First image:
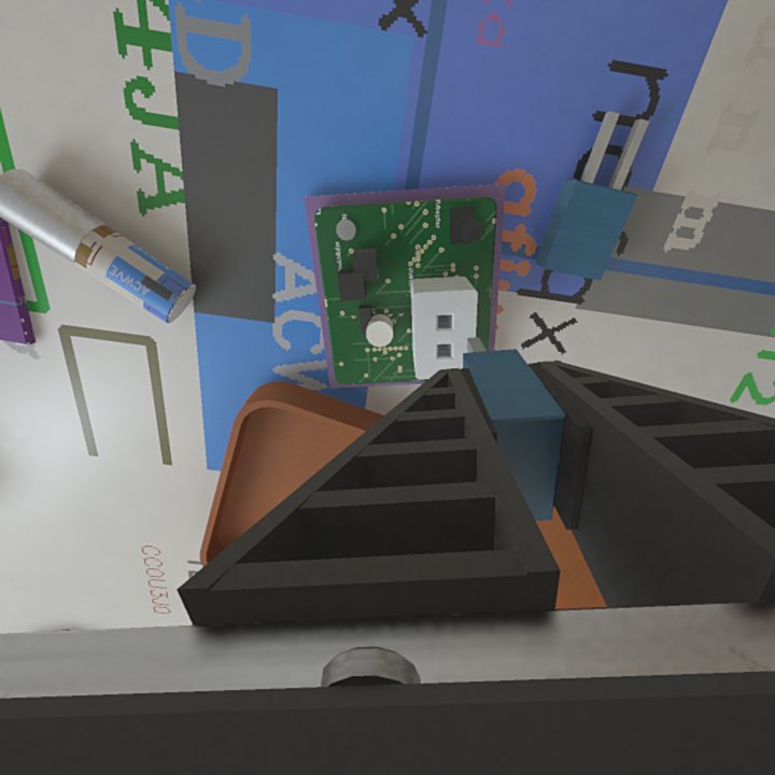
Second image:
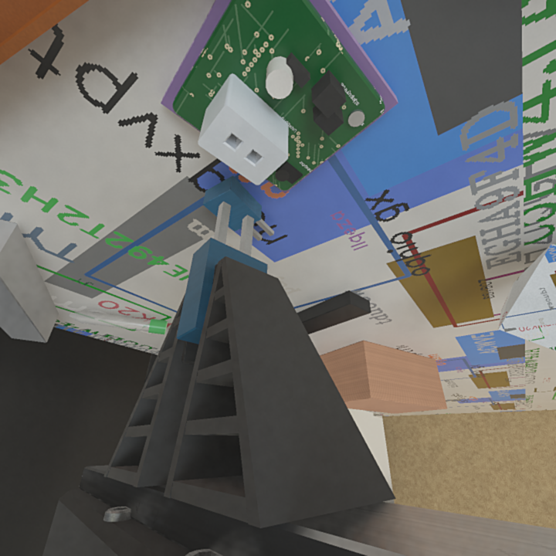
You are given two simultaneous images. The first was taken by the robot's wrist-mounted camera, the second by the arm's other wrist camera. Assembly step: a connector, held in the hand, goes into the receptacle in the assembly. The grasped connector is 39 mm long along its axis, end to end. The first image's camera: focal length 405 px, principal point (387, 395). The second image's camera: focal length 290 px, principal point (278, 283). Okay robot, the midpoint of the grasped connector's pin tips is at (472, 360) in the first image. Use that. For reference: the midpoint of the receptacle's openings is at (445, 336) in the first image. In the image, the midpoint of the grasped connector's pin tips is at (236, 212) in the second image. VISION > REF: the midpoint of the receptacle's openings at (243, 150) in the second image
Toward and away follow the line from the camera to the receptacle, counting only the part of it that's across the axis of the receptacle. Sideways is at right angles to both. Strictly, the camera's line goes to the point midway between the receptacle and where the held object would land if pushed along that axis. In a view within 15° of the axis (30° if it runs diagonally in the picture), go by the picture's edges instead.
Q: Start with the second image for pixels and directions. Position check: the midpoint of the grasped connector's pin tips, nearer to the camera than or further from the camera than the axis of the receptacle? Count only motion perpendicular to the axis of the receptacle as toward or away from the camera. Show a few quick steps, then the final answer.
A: The second image: tip at (236, 212), receptacle at (243, 150)
The first image: tip at (472, 360), receptacle at (445, 336)
Let g be the gap along the axis, d the offset away from the second image's camera, and s the offset to the right in the second image
s ≈ 0.2 mm
In the second image it looks 16.4 mm out along the axis: 0.6 g + 0.8 d = 16.4
In the first image it looks 4.0 mm across the axis (right is positive): 0.98 d - 0.22 s = 4.0
Solving: g = 21.8 mm, d = 4.1 mm
Answer: Further
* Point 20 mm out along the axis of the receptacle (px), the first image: (455, 366)
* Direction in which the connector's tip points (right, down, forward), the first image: [0.01, -0.46, 0.89]
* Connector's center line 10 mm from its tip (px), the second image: (233, 240)
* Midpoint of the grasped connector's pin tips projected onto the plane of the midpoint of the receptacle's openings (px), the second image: (243, 161)
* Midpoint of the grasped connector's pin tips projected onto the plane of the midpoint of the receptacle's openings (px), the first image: (458, 328)
